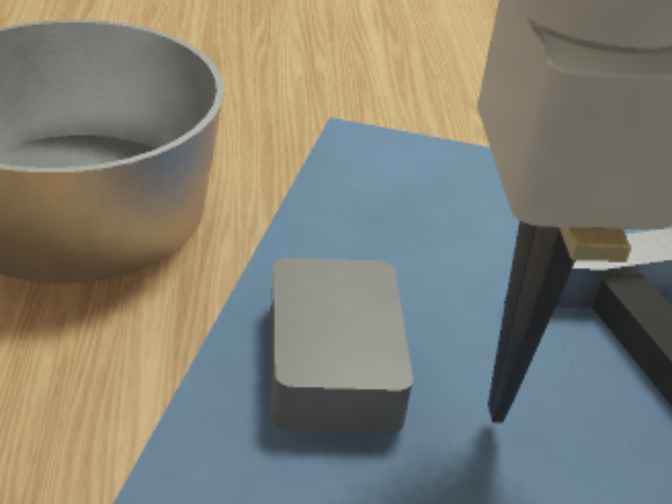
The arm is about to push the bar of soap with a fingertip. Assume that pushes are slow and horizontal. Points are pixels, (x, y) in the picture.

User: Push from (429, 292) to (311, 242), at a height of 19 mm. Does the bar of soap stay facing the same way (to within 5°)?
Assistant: No.
